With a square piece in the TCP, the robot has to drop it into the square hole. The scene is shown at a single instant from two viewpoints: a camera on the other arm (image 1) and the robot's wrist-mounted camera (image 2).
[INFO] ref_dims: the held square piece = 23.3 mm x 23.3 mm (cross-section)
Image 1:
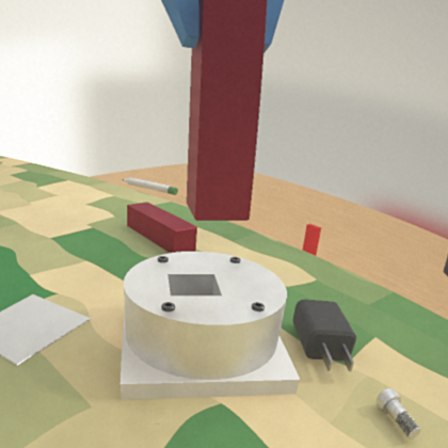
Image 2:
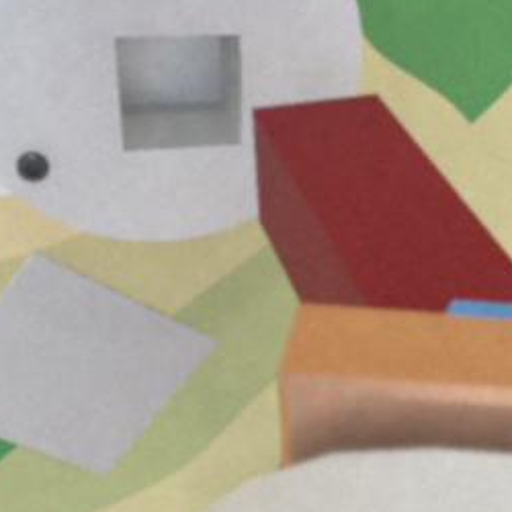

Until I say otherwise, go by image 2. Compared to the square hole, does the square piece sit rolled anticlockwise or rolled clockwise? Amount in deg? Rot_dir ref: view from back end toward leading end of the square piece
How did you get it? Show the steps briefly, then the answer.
Across its leading end, its midline runs from x=259, y=163 to x=369, y=148
Matched to the square hole, that would run from x=259, y=160 to x=369, y=151
So it's rolled about 3° anticlockwise
Answer: Anticlockwise, 3 deg

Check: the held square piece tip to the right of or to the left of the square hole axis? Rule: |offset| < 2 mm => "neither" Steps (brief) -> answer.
Leading end at x=315, y=155, square hole at x=181, y=93
Gap along the axis ≈ 44.5 mm
Pushed straight in, it lands at x=262, y=65
Its miss has a component of 84.9 px to the right
Scale that way ≈ 4.61 px/mm
Offset = 84.9 / 4.61 = 18.4 mm
Answer: Right

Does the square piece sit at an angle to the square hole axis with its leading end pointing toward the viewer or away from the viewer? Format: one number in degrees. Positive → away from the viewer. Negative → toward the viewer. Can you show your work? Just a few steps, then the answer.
Leading end at x=315, y=155
50 mm back along its center line: x=411, y=304
If it were straight, that would be at x=401, y=301
The difference has a component of 7.1 px away from the viewer
At about 5.07 px/mm, that's 7.1 / 5.07 = 1.4 mm
Its back end leans asin(1.4 / 50) = 2° that way, so its leading end points toward the viewer
Answer: -2

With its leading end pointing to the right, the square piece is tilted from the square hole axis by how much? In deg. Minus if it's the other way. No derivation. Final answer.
-1

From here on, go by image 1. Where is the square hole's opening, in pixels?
x=193, y=284

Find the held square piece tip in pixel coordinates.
x=216, y=212

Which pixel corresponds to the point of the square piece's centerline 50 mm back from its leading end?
x=223, y=100

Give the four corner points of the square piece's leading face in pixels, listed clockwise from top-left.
x=188, y=205, x=233, y=205, x=246, y=220, x=196, y=220

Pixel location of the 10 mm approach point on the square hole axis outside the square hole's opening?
x=194, y=267

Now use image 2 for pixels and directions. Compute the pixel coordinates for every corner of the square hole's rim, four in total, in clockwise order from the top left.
x=114, y=37, x=241, y=34, x=241, y=144, x=123, y=151

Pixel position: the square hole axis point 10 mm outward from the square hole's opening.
x=189, y=112

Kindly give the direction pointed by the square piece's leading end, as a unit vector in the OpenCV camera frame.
[-0.40, -0.56, 0.72]

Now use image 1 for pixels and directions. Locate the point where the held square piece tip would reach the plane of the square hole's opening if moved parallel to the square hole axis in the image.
x=209, y=300
